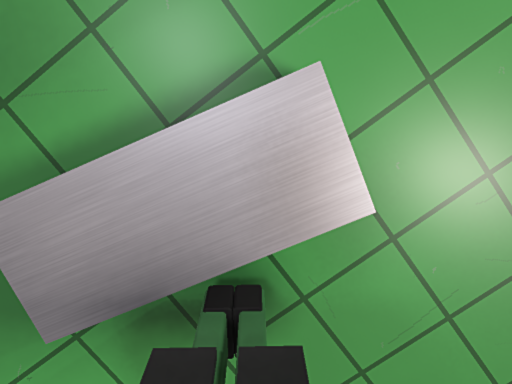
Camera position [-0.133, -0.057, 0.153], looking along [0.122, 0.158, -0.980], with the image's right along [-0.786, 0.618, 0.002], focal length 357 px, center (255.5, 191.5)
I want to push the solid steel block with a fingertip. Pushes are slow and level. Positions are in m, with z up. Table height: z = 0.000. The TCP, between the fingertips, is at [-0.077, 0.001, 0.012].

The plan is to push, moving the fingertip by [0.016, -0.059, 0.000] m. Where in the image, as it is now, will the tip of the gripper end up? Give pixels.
[114, 228]

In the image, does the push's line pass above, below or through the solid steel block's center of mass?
Below it

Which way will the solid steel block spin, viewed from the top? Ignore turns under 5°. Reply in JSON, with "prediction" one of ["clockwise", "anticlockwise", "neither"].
{"prediction": "clockwise"}
